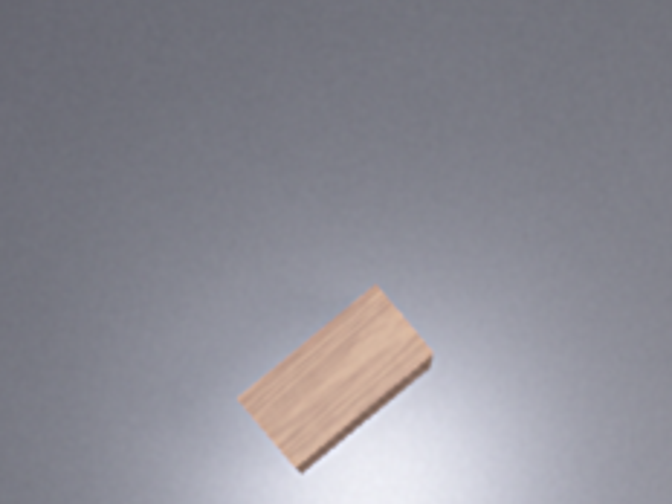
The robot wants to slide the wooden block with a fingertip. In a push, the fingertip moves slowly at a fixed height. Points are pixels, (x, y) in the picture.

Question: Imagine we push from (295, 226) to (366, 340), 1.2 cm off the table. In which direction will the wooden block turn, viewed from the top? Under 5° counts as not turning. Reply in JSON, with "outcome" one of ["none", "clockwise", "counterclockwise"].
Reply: {"outcome": "clockwise"}
